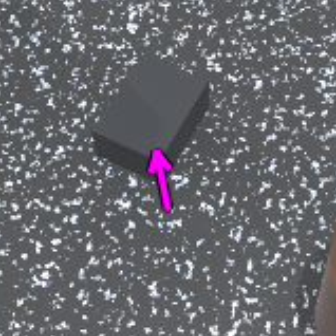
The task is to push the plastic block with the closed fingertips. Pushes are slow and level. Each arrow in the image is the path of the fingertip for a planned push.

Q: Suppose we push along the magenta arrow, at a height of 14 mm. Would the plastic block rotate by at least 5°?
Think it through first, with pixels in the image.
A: The push goes from [167, 208] to [156, 152].
In the image, it goes mostly up.
The center of mass is at [152, 118]. Projected to the push's height, it's at [152, 113].
The push's line passes through the center of mass.
Pushing up, through the center of mass, slides it with almost no turn.
Answer: No
